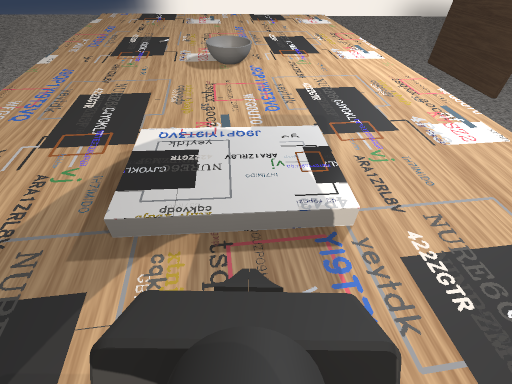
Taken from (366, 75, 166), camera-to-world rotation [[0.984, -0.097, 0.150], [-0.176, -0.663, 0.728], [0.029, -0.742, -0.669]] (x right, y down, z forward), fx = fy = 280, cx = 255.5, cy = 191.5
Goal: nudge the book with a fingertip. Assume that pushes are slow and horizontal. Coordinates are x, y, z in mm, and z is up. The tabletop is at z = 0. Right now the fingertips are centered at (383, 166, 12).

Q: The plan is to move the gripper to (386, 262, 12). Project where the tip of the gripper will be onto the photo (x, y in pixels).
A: (235, 177)

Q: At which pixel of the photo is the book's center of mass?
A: (234, 171)

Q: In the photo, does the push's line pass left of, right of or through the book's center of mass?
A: Through it

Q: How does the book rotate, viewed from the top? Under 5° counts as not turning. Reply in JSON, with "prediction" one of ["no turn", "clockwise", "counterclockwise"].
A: {"prediction": "no turn"}
